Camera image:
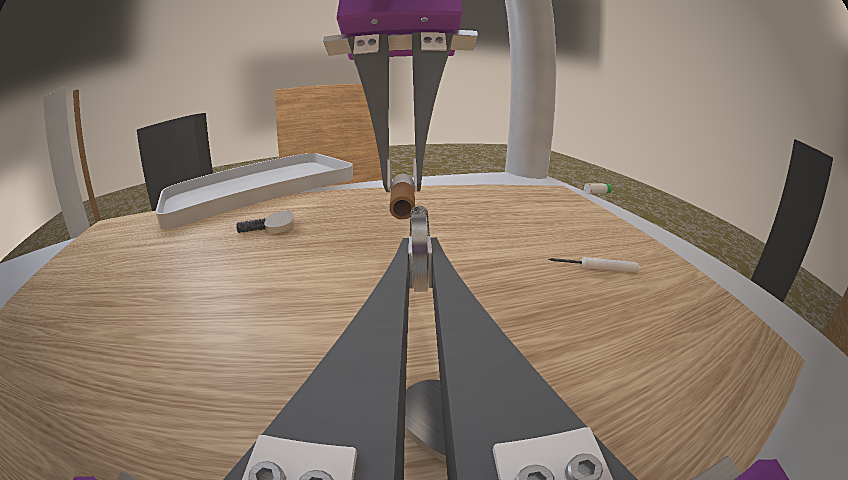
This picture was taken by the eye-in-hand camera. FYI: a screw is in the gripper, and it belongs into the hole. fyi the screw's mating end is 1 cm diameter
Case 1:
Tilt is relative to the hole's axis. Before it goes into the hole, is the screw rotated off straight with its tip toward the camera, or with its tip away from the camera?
It's rotated with its tip away from the camera.
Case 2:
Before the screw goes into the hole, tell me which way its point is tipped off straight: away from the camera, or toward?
Away
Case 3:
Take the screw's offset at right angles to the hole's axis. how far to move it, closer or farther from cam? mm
closer, 3 mm
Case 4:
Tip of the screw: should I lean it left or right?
Left.
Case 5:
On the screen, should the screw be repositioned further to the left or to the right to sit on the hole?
It should be repositioned further to the left.
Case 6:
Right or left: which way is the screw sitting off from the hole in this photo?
right
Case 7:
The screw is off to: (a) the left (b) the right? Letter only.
b
